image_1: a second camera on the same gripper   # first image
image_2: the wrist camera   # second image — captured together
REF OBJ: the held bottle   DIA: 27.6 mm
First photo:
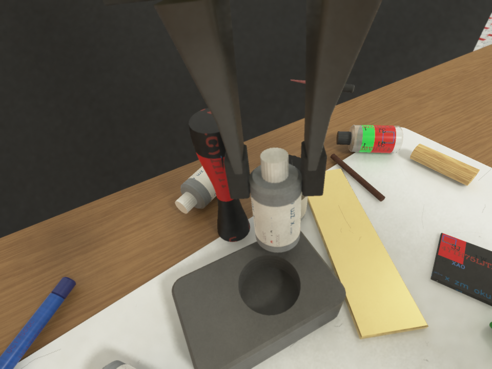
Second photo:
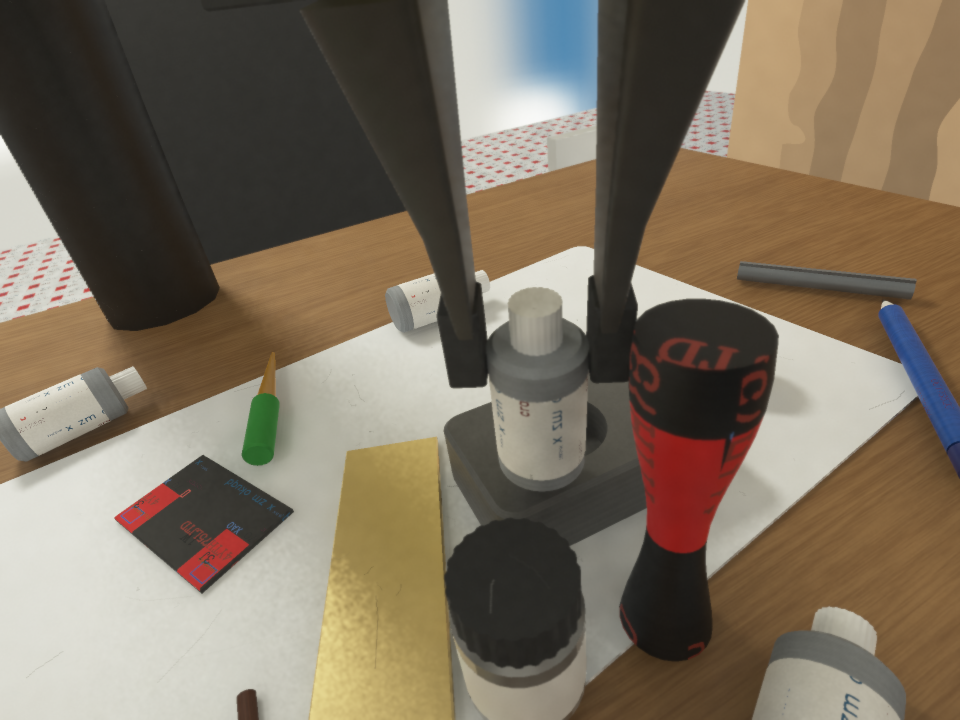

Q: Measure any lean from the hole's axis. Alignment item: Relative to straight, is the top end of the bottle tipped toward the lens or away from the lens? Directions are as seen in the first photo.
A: The top end is tipped 6° away from the lens.

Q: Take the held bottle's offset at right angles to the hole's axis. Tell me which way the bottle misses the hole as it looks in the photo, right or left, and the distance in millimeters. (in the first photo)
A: Right, 5.9 millimeters

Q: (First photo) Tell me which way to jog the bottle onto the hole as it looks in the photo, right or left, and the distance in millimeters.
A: Left, 5.9 millimeters

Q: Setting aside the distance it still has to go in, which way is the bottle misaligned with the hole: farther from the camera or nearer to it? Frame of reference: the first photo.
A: Farther

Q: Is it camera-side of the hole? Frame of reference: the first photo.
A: No.
